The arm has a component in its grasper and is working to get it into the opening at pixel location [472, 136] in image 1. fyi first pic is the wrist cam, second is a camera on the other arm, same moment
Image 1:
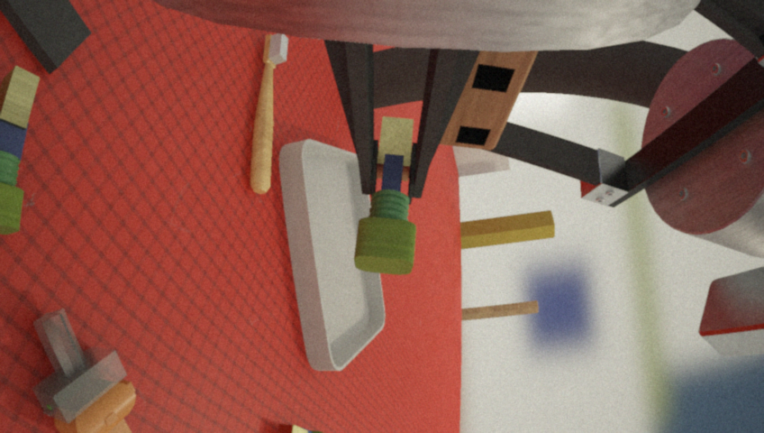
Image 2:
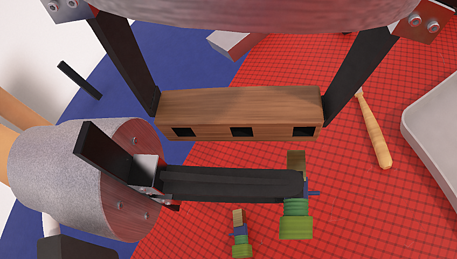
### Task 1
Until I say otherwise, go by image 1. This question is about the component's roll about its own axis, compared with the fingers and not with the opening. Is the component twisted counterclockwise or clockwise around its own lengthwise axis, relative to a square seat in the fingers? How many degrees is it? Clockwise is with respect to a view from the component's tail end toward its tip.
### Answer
0.0°
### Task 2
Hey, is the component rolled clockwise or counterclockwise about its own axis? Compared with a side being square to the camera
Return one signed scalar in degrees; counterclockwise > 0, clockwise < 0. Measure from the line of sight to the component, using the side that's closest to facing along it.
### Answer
0.8
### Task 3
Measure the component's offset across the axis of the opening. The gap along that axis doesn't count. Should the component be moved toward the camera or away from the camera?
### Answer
away from the camera
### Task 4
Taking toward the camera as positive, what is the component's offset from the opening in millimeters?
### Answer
5 mm
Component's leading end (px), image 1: [397, 126]
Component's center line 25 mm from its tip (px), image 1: [391, 189]
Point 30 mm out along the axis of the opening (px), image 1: [472, 213]
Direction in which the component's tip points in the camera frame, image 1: [0.10, -0.92, 0.38]
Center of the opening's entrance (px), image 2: [303, 131]
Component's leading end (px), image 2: [295, 153]
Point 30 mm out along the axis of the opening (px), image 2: [305, 191]
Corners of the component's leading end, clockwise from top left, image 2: [287, 149], [304, 149], [302, 156], [286, 156]
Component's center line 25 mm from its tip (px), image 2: [296, 194]
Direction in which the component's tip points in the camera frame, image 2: [0.08, -0.89, 0.45]
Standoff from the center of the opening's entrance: 1 mm
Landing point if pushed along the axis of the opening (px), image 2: [295, 152]
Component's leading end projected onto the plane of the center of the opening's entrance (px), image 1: [397, 124]
